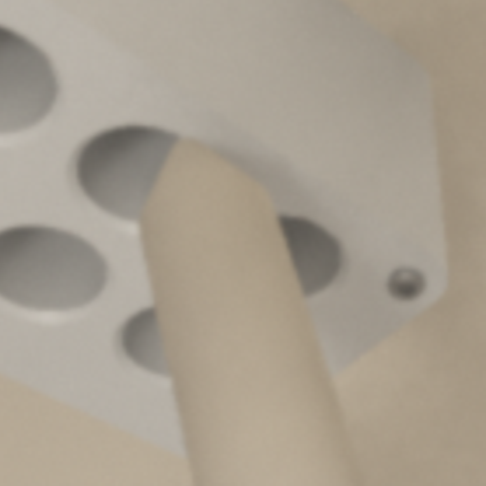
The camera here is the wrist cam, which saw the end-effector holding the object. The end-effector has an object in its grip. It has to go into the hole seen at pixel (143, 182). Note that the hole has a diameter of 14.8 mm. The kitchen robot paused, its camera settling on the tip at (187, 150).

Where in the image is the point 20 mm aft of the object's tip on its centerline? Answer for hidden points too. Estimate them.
(220, 268)

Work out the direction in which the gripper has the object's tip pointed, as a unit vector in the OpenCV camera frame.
[-0.35, -0.66, 0.67]

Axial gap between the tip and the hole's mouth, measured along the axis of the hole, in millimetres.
1 mm

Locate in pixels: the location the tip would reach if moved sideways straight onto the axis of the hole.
(142, 185)

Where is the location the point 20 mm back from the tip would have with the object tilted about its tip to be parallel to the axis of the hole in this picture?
(172, 276)

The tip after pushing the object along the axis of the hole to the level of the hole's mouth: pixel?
(188, 147)

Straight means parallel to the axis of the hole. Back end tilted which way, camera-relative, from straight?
Toward the camera.

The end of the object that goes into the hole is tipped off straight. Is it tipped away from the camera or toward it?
away

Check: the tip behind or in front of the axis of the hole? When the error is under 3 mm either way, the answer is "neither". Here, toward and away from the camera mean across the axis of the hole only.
in front

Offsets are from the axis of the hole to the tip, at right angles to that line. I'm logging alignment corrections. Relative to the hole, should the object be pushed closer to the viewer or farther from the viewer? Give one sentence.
It should be pushed farther from the viewer.

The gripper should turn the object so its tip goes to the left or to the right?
So the tip goes to the right.

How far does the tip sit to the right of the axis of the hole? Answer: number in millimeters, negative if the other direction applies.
4
